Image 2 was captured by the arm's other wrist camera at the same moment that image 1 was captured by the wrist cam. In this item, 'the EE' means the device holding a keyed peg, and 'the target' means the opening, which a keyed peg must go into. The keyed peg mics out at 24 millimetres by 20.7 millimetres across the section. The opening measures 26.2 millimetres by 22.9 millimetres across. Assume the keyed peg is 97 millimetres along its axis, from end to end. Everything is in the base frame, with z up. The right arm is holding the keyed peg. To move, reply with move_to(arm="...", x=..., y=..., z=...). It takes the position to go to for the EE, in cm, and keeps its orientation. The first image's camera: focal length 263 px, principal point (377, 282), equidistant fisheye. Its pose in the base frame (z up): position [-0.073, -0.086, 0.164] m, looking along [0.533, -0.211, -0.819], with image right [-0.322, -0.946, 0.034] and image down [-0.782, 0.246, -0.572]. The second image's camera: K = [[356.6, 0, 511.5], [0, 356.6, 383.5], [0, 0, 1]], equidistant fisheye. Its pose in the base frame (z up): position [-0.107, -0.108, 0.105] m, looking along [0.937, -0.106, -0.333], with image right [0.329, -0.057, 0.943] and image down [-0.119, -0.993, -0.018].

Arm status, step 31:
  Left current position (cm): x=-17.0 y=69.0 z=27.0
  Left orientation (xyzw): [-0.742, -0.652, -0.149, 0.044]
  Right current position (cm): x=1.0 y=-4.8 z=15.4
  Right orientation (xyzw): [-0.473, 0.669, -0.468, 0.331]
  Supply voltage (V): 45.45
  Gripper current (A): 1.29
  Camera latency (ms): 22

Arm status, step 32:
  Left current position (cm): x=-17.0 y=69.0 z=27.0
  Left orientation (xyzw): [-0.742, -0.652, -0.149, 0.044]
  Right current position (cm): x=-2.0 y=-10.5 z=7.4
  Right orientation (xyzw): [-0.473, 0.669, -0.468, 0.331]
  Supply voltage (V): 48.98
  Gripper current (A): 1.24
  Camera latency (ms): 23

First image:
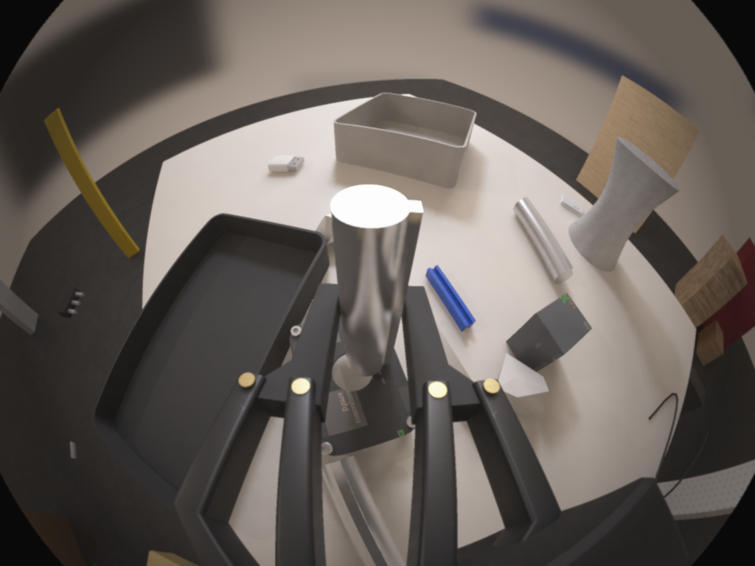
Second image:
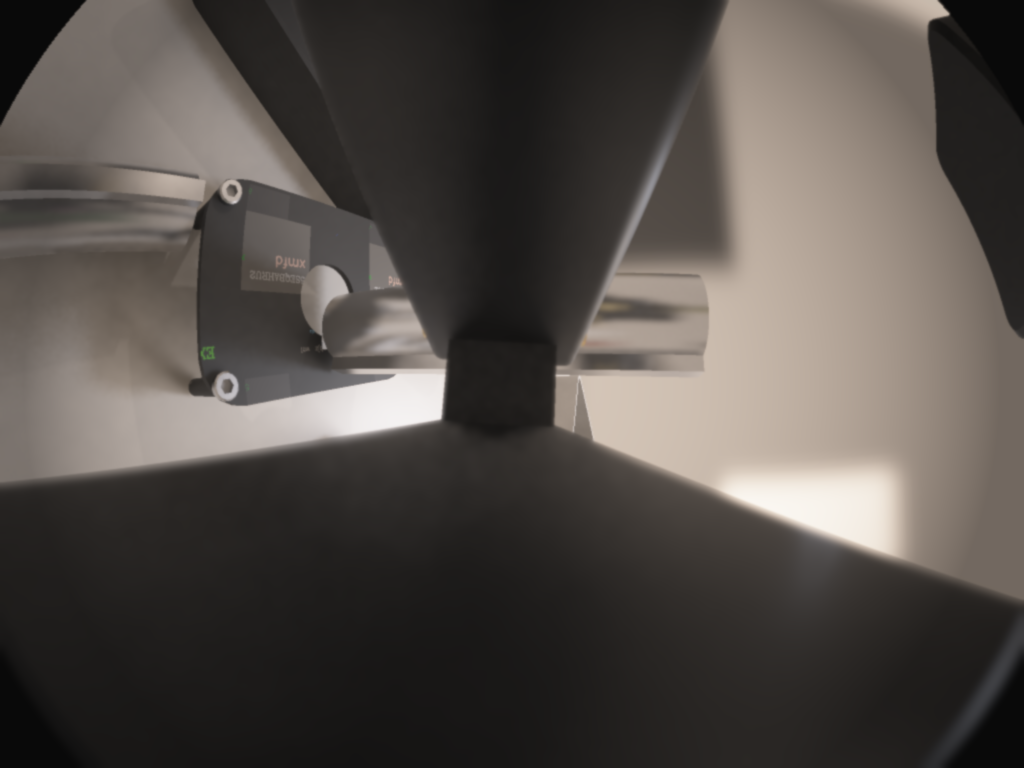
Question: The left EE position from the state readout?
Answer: x=-17.0 y=69.0 z=27.0

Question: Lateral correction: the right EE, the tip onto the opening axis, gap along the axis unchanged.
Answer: move_to(arm="right", x=-2.4, y=-9.6, z=7.4)

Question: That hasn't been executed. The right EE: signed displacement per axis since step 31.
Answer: x=-3.0 y=-5.7 z=-8.0

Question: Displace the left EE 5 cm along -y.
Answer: move_to(arm="left", x=-17.0, y=64.0, z=27.0)

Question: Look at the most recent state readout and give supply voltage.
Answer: 48.98 V
